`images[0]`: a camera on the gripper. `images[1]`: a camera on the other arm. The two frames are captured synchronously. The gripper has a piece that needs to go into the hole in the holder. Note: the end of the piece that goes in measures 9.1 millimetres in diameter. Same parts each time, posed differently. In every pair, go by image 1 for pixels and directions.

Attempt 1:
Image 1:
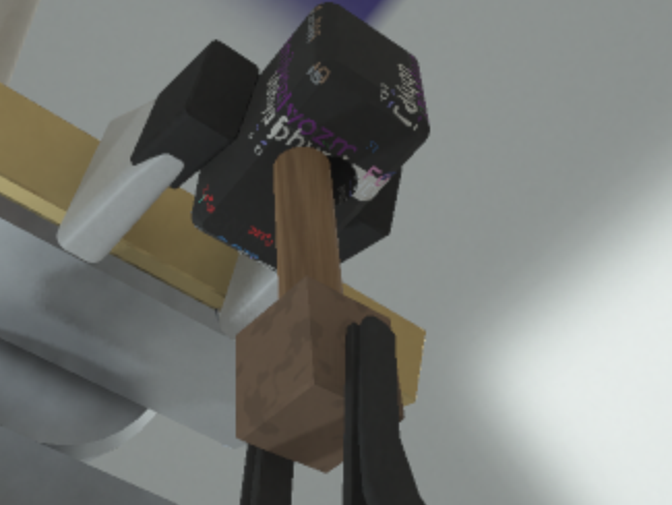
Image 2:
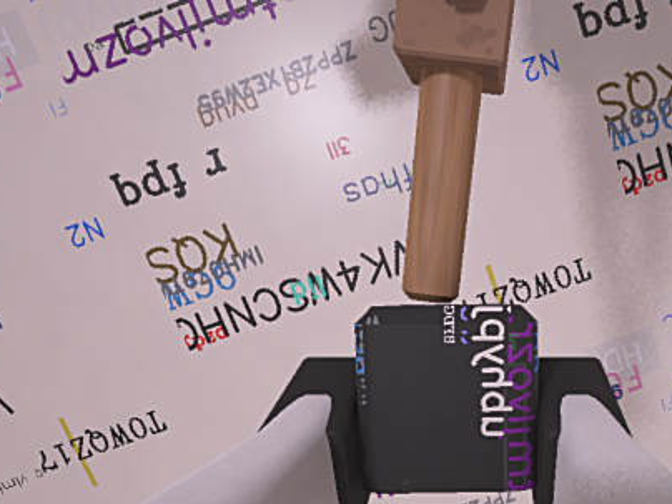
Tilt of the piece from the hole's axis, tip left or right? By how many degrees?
left, 4 degrees
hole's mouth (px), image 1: (327,181)
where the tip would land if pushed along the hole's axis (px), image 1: (301,160)
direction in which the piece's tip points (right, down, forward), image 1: [-0.10, -0.64, 0.77]

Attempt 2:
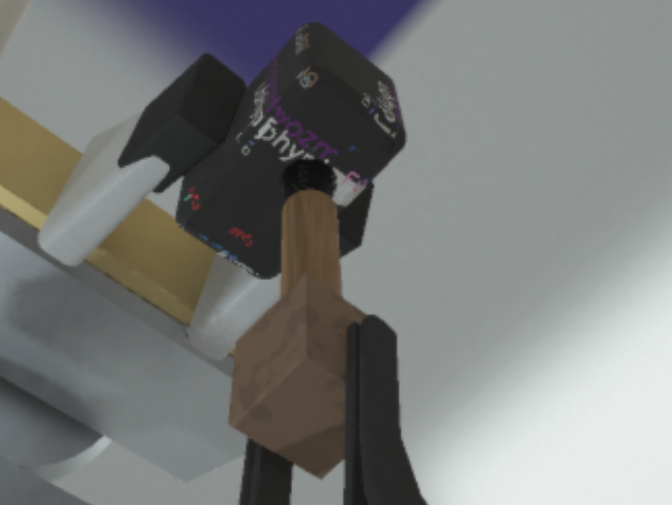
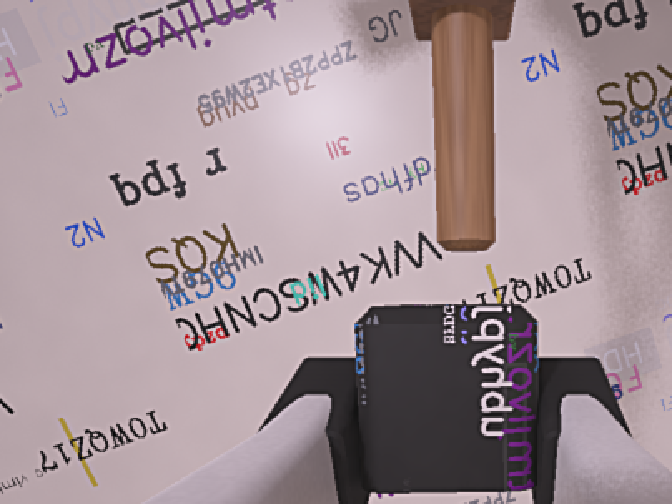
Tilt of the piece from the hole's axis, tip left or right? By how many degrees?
0 degrees
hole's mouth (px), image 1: (308,183)
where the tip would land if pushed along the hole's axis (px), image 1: (308,184)
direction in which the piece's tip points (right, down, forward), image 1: [-0.06, -0.44, 0.90]

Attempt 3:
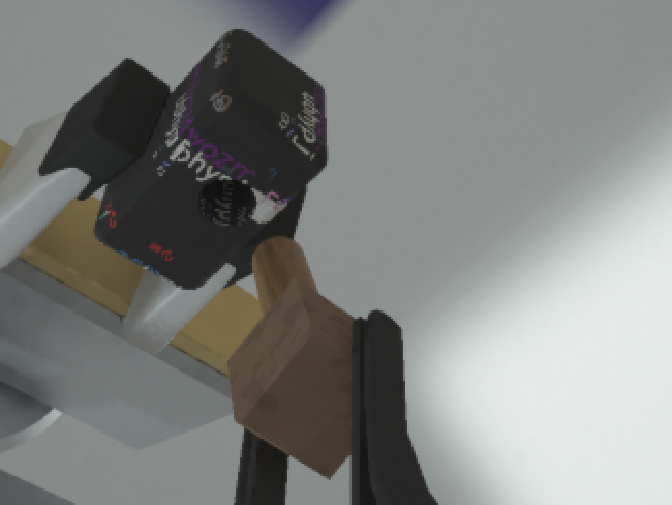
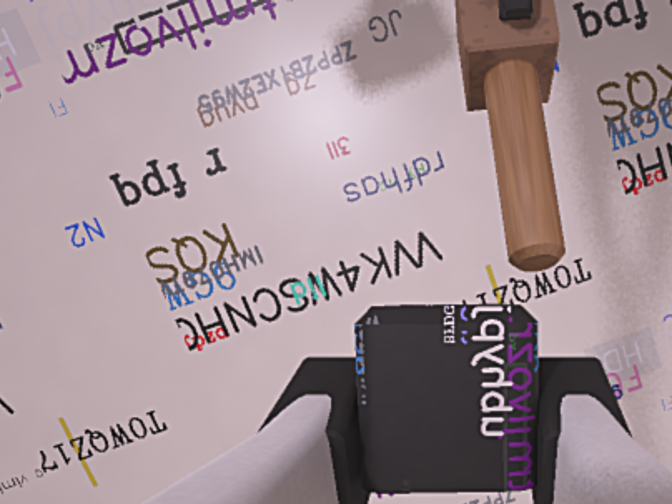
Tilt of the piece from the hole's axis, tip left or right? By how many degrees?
left, 6 degrees
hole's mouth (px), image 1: (227,202)
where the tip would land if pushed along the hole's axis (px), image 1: (278,235)
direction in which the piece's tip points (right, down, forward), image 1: [-0.19, -0.23, 0.95]
